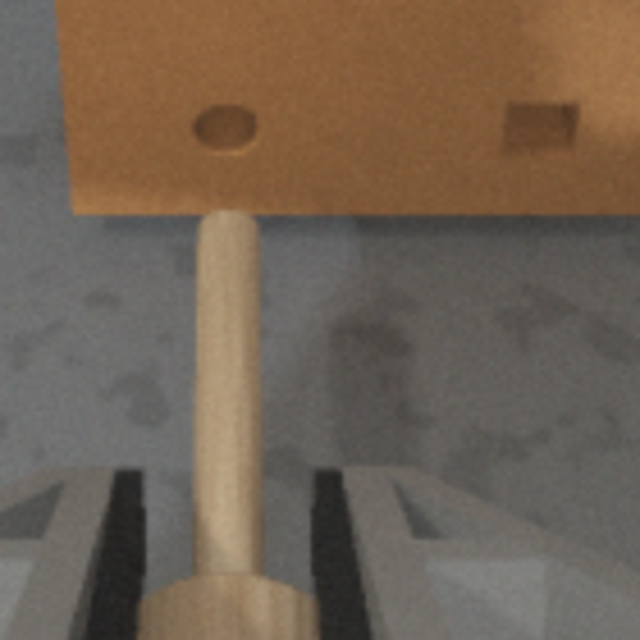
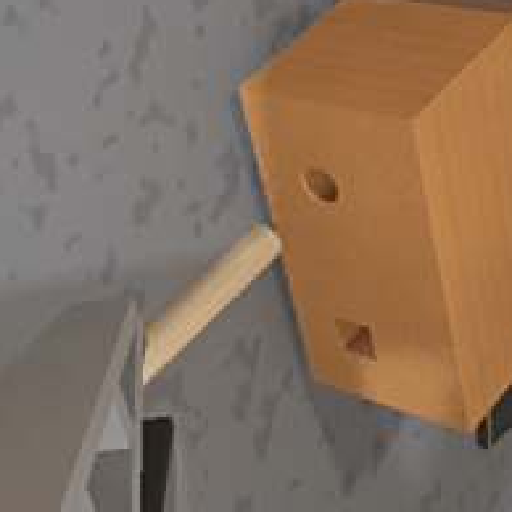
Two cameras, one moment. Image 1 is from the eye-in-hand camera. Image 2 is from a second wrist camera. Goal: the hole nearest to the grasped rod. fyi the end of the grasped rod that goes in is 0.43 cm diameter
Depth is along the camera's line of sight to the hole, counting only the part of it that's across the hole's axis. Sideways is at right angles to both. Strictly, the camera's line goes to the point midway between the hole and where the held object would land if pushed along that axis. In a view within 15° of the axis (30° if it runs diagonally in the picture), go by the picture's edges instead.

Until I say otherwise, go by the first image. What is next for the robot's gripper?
It's lined up and straight, so push it straight in.
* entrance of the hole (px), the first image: [226, 130]
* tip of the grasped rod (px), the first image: [228, 231]
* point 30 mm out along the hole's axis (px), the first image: [226, 447]
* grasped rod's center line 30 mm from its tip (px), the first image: [228, 591]
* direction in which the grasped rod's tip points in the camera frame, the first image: [0.00, -0.70, 0.71]
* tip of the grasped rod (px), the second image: [265, 239]
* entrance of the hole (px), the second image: [319, 186]
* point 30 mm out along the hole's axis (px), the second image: [159, 340]
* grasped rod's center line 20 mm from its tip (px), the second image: [155, 346]
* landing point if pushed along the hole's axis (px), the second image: [320, 187]
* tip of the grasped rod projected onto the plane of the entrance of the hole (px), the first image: [228, 129]
